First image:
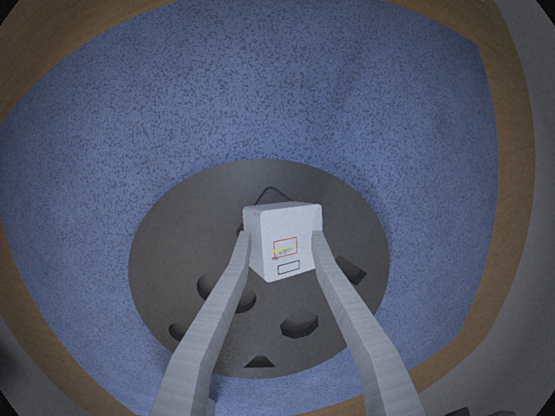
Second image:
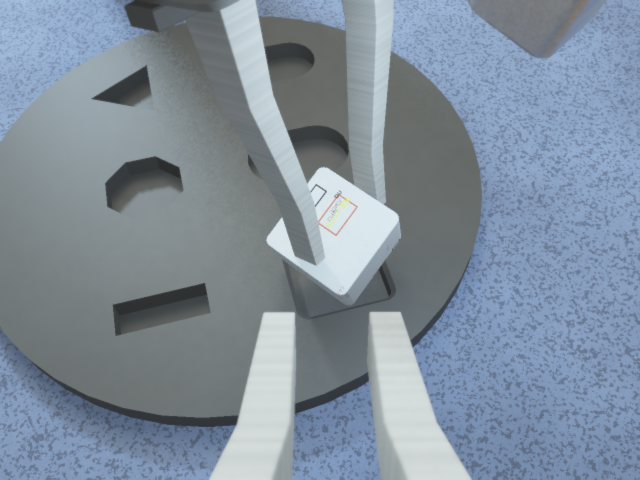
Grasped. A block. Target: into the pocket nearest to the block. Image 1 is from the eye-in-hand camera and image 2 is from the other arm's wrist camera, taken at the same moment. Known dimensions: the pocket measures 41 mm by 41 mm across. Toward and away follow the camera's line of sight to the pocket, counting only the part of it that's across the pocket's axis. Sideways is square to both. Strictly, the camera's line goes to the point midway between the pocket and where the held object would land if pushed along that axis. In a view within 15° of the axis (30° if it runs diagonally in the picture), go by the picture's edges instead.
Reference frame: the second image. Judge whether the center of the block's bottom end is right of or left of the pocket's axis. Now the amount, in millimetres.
2.1 mm right

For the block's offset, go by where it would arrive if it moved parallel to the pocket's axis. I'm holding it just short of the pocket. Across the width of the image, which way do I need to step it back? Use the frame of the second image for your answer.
To the left.

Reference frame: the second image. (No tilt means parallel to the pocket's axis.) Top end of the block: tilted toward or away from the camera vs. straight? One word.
toward

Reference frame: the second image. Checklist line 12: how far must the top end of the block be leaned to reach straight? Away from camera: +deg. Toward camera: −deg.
20°

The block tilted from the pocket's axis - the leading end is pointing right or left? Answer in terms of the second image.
right

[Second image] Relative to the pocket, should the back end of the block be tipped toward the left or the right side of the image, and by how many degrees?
Toward the right side, 7 degrees

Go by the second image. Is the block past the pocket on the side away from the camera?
Yes

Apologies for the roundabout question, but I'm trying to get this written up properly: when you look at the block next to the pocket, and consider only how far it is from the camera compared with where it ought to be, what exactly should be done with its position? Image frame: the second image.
Move it closer to the camera

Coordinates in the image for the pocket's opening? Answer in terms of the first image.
(276, 226)

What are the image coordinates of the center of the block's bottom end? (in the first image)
(272, 233)

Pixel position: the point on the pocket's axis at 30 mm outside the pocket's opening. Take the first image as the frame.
(283, 242)

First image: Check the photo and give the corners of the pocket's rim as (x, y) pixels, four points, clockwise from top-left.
(269, 187), (314, 218), (282, 260), (236, 234)

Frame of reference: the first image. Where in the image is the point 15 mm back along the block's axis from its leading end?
(283, 237)

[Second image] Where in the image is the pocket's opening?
(335, 266)

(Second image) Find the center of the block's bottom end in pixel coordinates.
(340, 245)

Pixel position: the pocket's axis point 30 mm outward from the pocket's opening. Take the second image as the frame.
(335, 228)

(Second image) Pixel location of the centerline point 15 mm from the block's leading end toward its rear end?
(335, 237)

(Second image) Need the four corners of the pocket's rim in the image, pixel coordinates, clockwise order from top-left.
(281, 241), (366, 221), (393, 294), (302, 317)

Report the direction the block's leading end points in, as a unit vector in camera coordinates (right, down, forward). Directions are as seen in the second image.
[0.16, 0.24, 0.96]

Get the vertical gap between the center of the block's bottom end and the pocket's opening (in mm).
11.5

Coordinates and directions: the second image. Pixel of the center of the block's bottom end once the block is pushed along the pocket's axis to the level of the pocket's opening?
(340, 259)

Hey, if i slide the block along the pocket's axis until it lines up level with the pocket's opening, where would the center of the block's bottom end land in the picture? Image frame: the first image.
(270, 227)

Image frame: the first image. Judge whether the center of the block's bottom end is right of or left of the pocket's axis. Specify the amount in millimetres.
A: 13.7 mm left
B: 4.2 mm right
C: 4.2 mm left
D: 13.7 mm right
C

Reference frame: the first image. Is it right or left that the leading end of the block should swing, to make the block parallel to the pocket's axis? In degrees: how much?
21° right

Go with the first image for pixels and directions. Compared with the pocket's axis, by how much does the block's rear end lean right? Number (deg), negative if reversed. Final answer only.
21
